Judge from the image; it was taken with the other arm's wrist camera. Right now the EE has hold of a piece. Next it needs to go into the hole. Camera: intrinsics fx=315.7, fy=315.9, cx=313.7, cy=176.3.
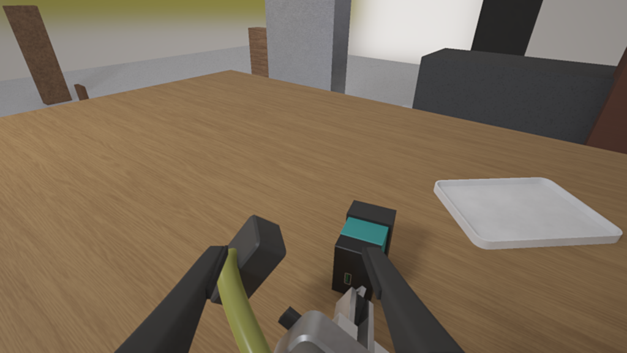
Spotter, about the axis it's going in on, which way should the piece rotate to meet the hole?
Counterclockwise
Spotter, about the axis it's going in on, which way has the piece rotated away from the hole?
Clockwise
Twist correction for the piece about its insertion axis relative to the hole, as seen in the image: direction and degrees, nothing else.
counterclockwise 32°
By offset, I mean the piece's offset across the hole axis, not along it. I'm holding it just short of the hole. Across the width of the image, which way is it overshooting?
To the right.
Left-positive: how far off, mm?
-13.6 mm
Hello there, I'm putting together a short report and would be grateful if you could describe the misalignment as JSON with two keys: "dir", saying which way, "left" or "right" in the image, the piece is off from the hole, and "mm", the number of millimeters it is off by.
{"dir": "right", "mm": 13.6}
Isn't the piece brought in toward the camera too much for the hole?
Yes
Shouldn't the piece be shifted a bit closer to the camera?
No
